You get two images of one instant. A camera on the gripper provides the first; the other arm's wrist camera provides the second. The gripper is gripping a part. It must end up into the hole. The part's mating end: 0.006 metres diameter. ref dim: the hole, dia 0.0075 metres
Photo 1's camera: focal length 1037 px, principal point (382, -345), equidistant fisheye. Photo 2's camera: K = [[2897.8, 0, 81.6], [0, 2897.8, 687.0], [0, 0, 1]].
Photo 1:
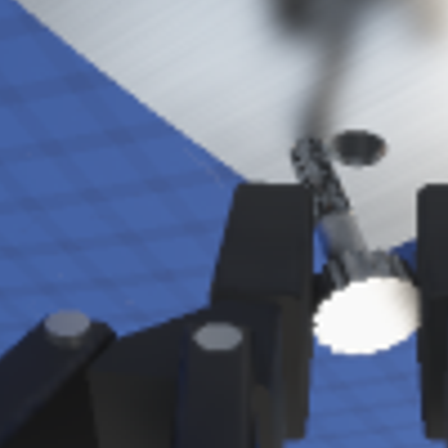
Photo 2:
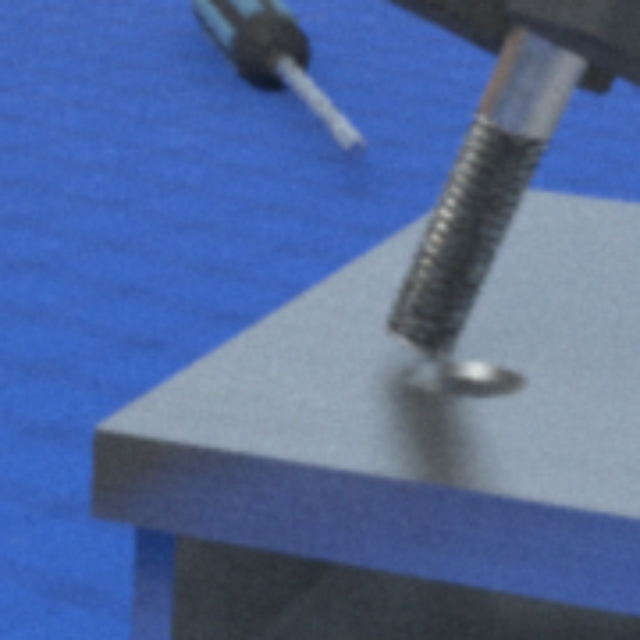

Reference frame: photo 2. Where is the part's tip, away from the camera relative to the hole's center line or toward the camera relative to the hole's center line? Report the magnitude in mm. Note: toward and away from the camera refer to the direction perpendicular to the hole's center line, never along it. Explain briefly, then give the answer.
Photo 2: leading end at (417, 339), hole at (466, 379)
Photo 1: leading end at (308, 151), hole at (357, 148)
Let g be the gap along the axis, d the offset away from photo 2's camera, and s the offset to the right in photo 2
s ≈ -3.8 mm
In photo 2 it looks 2.7 mm out along the axis: 0.96 g + 0.27 d = 2.7
In photo 1 it looks -7.4 mm across the axis (right is positive): -0.82 d + 0.57 s = -7.4
Solving: g = 1.0 mm, d = 6.4 mm
So: Away, 6.4 mm
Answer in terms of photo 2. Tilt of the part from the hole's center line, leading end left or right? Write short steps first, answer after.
Leading end at (417, 339)
20 mm back along its center line: (527, 94)
If it were straight, that would be at (440, 68)
The difference has a component of 88.8 px right
At about 14.09 px/mm, that's 88.8 / 14.09 = 6.3 mm
Its back end leans asin(6.3 / 20) = 18° that way, so its leading end points left
So: Left
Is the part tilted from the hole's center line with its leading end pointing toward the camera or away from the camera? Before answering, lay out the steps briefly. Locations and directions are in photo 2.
If it were straight, the part would be seen about 75° from end-on
It's seen about 70° from end-on
Its back end leans 75 - 70 = 5° toward the camera, so its leading end points away from the camera
So: Away
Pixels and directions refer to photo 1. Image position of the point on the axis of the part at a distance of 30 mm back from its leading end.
(359, 286)
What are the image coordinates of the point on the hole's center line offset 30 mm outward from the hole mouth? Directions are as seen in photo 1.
(356, 314)
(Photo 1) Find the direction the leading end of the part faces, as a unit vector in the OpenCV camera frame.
[-0.27, -0.19, 0.94]
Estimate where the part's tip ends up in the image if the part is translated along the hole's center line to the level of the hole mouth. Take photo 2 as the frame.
(416, 352)
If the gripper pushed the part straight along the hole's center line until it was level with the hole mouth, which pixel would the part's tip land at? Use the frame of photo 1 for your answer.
(308, 146)
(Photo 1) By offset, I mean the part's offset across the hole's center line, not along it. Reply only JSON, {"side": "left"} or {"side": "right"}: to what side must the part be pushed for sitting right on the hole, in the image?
{"side": "right"}
